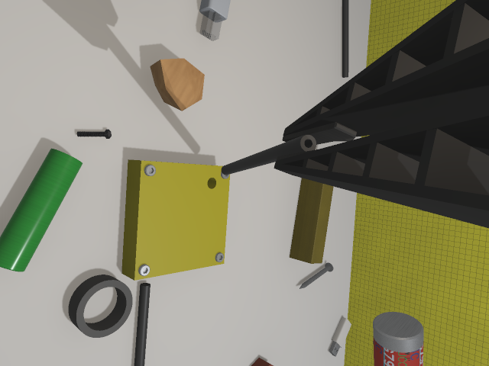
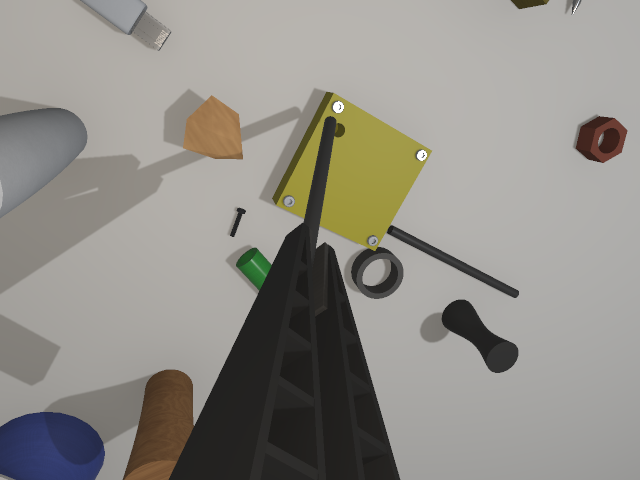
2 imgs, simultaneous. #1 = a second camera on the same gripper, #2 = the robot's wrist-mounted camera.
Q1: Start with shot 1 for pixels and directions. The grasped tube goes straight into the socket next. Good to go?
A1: No. Swing the grasped tube's tail end 5° down in the image and 29° away from the camera, pivoting on its tip. Shift the grasped tube 9.7 mm down in the image and 1.0 mm toward the camera. Then slide it straight in.
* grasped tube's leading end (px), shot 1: (225,170)
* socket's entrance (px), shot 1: (211,183)
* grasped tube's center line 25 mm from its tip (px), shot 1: (236,166)
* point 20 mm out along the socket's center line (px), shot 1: (231,185)
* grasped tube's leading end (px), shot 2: (330,121)
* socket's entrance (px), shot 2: (338,130)
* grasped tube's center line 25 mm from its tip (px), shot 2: (326,145)
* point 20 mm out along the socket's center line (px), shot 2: (348,134)
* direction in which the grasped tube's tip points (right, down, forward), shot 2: [0.10, -0.65, 0.75]
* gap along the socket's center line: 11.6 mm
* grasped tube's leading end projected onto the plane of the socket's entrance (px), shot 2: (325,119)
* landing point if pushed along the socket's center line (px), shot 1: (214,169)

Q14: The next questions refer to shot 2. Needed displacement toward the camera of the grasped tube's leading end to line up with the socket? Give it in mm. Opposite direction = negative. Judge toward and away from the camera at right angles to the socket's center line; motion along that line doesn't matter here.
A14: -9.4

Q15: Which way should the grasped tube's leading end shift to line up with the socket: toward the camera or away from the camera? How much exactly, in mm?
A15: away, 9.4 mm
